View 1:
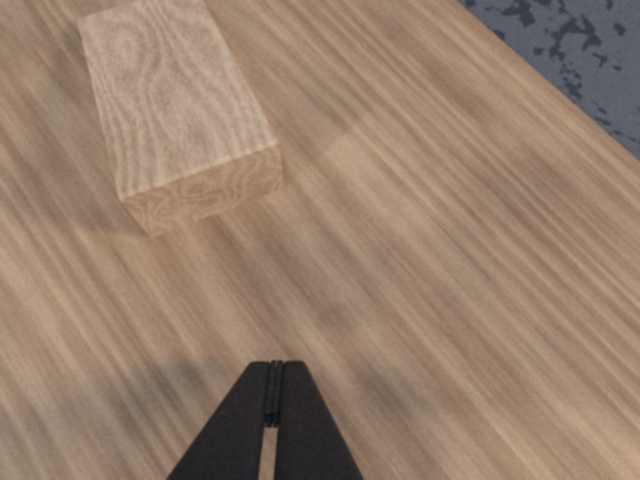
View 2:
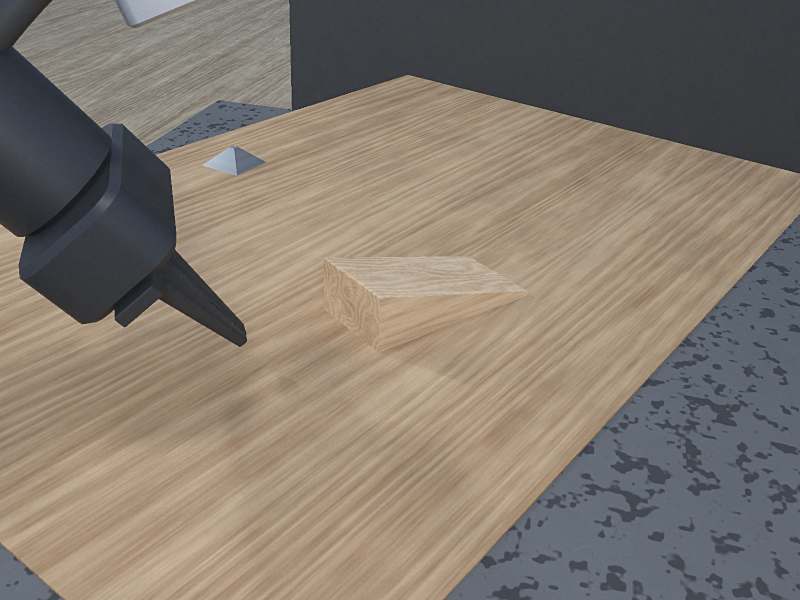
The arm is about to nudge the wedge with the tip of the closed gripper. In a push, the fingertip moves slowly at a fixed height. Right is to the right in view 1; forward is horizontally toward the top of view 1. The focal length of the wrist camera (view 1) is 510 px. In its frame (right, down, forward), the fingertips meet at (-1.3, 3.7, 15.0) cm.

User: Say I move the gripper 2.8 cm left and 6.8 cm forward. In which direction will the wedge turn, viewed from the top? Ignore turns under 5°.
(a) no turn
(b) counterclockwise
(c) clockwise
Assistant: a
